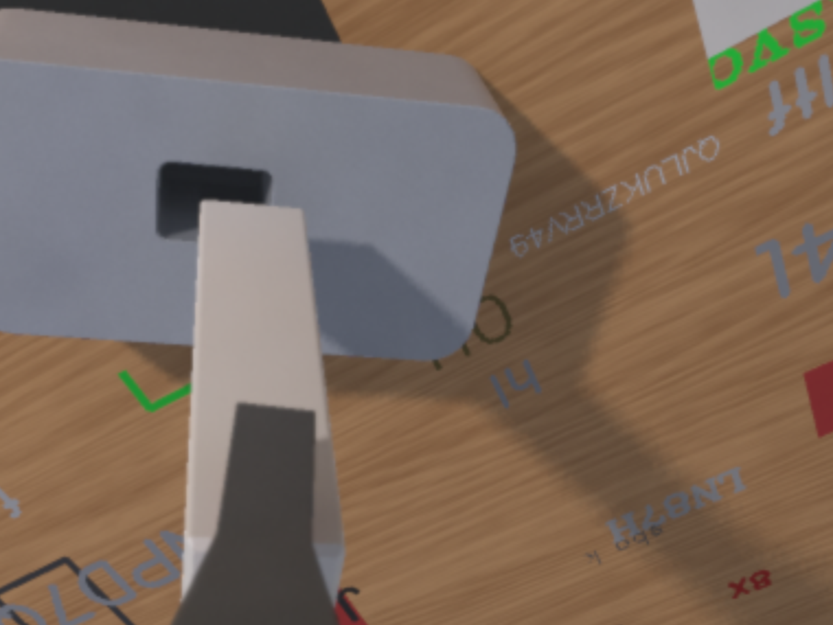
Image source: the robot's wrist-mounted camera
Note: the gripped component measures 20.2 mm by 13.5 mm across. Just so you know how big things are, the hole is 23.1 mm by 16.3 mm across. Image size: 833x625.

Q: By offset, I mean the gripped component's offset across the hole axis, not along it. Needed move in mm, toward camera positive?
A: 0.9 mm
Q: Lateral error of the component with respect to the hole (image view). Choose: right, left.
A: Right
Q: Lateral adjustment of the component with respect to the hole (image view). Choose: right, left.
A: Left
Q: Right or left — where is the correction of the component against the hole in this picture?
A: Left
